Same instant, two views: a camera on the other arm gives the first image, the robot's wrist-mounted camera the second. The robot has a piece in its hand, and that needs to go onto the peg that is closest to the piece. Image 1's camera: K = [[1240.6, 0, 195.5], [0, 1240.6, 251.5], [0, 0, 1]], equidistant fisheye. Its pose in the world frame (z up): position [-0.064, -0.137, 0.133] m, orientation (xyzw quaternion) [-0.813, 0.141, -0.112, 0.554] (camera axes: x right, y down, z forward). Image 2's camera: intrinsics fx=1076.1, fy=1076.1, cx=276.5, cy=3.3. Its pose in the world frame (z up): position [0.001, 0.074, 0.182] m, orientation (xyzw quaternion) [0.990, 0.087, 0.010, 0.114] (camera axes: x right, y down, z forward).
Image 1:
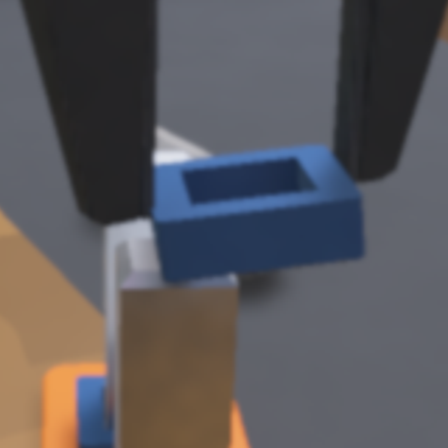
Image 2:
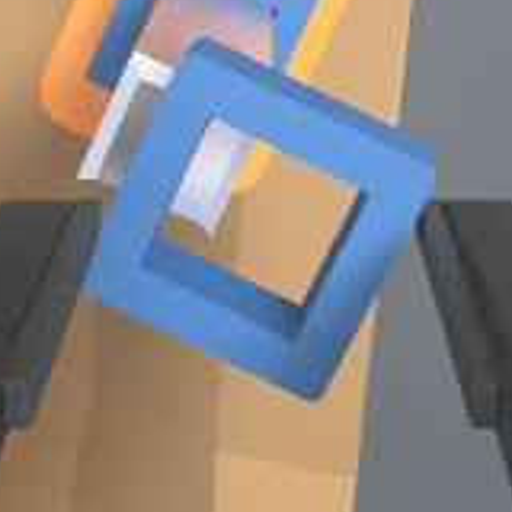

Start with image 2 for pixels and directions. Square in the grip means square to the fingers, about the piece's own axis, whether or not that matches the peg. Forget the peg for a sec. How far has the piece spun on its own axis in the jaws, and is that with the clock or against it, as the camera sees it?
25.2 degrees with the clock
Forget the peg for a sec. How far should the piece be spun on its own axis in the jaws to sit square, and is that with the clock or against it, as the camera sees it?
25.2 degrees against the clock
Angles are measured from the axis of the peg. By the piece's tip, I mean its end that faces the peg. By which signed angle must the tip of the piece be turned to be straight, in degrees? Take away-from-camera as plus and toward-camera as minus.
-3.6°
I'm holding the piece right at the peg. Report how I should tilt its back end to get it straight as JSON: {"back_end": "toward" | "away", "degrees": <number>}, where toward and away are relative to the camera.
{"back_end": "away", "degrees": 3.6}
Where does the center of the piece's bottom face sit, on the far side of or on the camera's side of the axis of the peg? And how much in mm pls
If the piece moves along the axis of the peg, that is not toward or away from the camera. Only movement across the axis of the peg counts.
Far side, 3.5 mm
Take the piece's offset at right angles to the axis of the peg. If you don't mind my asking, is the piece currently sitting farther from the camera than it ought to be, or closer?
farther
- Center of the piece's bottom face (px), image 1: (251, 238)
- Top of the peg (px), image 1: (174, 253)
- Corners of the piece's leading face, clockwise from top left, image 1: (149, 220), (327, 198), (367, 259), (162, 284)
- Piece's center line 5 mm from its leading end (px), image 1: (248, 207)
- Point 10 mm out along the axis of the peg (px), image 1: (175, 191)
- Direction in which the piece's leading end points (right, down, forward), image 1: [0.09, 0.93, 0.34]
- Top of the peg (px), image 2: (170, 152)
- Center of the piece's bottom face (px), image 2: (262, 201)
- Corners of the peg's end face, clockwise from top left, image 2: (140, 78), (247, 125), (200, 223), (94, 178)
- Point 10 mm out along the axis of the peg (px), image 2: (161, 186)
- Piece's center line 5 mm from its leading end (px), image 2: (257, 216)
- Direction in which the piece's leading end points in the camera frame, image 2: [0.09, -0.15, 0.98]
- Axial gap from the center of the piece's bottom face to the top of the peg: 2.4 mm
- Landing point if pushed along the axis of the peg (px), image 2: (262, 193)
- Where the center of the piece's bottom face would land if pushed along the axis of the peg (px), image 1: (250, 253)
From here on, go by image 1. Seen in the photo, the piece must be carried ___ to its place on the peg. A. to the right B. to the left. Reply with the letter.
B
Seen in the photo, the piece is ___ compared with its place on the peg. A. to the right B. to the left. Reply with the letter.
A
